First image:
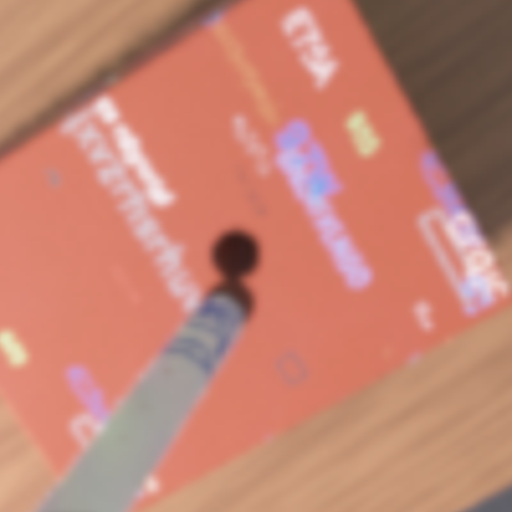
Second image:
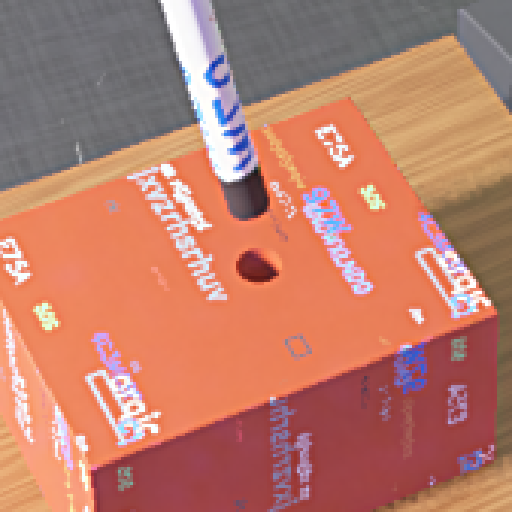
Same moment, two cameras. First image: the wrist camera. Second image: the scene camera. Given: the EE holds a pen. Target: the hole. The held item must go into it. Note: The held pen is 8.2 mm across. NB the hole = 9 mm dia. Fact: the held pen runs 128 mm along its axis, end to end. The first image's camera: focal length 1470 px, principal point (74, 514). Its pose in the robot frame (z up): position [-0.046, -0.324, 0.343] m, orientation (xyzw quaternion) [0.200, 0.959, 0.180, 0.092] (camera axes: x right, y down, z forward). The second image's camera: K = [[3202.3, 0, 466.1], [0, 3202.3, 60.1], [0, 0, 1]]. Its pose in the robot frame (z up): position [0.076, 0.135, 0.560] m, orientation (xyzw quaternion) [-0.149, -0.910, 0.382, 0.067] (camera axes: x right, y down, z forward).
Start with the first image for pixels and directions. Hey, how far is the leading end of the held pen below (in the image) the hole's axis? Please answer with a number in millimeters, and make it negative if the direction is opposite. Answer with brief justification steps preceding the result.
Leading end at (231, 301), hole at (235, 254)
Gap along the axis ≈ 19.7 mm
Pushed straight in, it lands at (232, 273)
Its miss has a component of 18.4 px toward the bottom of the picture
Scale that way ≈ 5.81 px/mm
Offset = 18.4 / 5.81 = 3.2 mm
=> 3.2

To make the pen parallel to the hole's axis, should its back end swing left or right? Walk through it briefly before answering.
Leading end at (231, 301)
50 mm back along its center line: (162, 399)
If it were straight, that would be at (229, 399)
The difference has a component of 66.6 px left
At about 7.85 px/mm, that's 66.6 / 7.85 = 8.5 mm
Its back end leans asin(8.5 / 50) = 10° that way, so its leading end points right
=> right

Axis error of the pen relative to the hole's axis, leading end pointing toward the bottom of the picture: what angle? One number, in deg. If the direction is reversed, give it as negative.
-1
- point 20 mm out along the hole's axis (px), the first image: (235, 282)
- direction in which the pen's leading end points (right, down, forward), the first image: [0.27, -0.38, 0.88]
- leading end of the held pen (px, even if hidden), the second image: (250, 208)
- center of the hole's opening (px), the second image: (259, 265)
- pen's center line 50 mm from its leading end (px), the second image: (192, 19)
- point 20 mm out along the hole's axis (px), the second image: (255, 195)
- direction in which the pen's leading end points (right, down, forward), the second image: [0.16, 0.71, 0.69]
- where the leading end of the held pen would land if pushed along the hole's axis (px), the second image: (254, 277)

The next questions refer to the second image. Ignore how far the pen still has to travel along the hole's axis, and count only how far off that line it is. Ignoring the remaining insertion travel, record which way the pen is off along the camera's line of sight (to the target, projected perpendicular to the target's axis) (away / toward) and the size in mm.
Toward, 3.0 mm
